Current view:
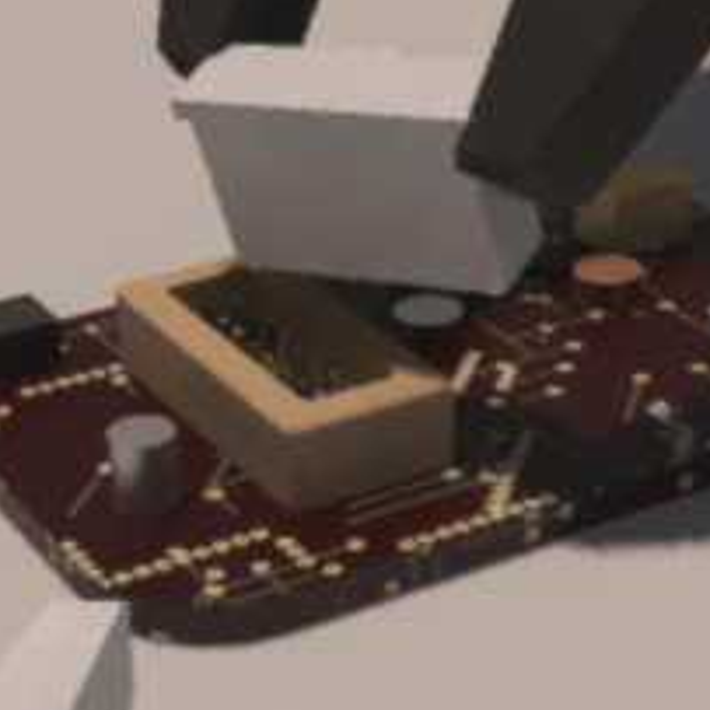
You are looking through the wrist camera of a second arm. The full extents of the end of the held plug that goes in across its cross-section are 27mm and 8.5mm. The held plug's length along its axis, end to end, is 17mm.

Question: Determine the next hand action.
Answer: Tilt the held plug's top 12° right and 9° away from the camera, pivoting on its lower end. Roll it 30° clockwise, as seen from its top. Move the held plug 10 mm left. Then push it straight in.
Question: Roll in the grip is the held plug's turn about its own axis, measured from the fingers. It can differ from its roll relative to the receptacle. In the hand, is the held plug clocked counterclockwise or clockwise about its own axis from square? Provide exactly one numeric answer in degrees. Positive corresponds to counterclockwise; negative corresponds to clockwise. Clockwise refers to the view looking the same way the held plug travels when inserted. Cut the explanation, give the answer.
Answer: +15
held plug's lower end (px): (388, 253)
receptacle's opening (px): (275, 330)
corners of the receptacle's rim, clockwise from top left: (161, 288), (249, 266), (398, 376), (305, 403)
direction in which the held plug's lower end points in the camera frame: [0.20, 0.72, 0.66]
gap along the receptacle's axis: 7 mm
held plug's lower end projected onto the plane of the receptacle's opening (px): (391, 324)
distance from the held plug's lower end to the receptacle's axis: 10 mm
